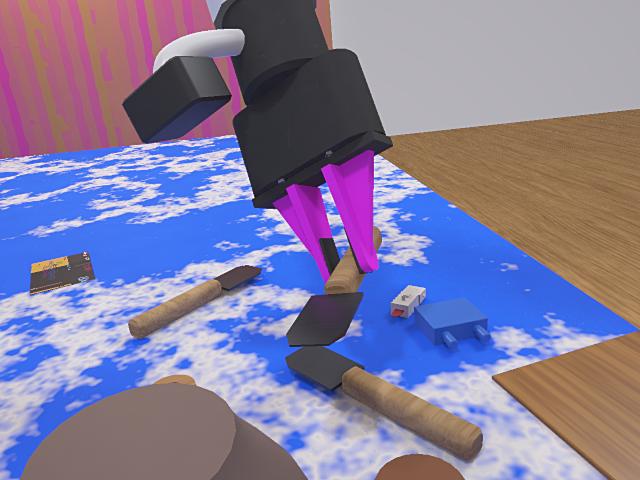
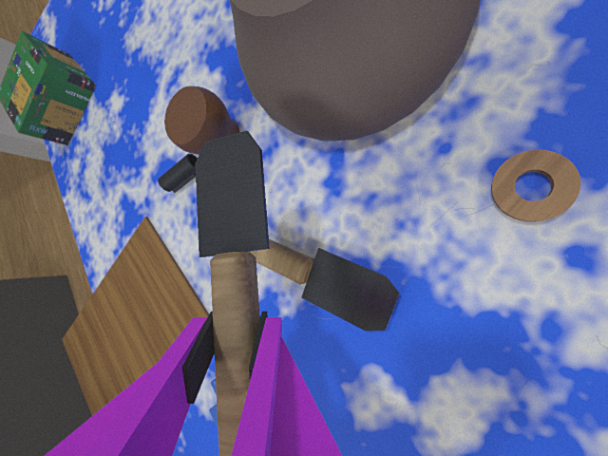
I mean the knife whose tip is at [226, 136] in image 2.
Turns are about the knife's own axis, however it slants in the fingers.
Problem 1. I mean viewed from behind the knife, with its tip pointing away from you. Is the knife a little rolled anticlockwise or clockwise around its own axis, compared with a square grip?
anticlockwise
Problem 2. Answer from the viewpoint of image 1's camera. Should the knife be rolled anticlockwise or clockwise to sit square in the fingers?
anticlockwise
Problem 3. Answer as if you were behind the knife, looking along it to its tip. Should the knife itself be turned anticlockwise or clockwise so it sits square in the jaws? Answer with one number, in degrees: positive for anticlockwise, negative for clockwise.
-19
